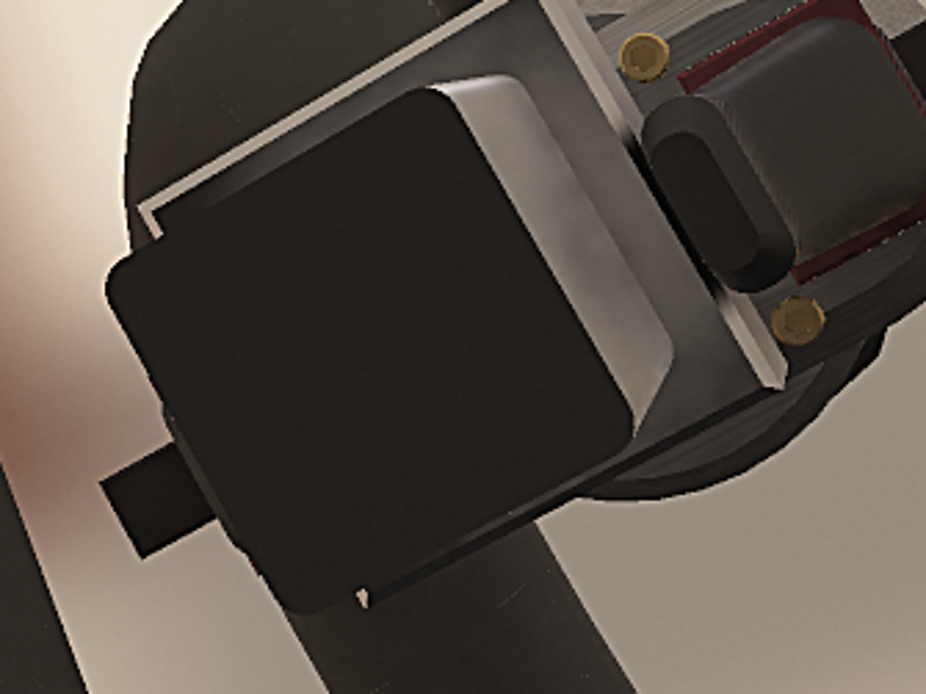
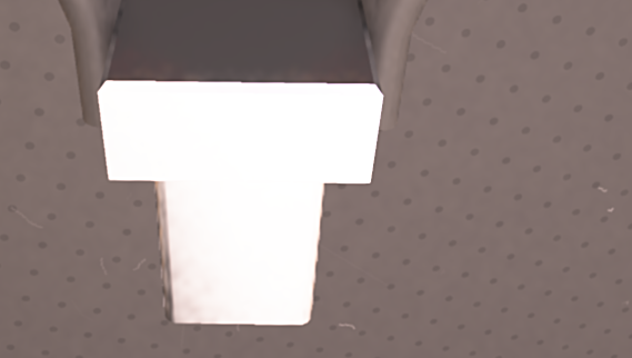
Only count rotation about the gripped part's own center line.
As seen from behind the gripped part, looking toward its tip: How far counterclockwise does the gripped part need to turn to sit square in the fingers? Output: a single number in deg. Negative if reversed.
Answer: 0
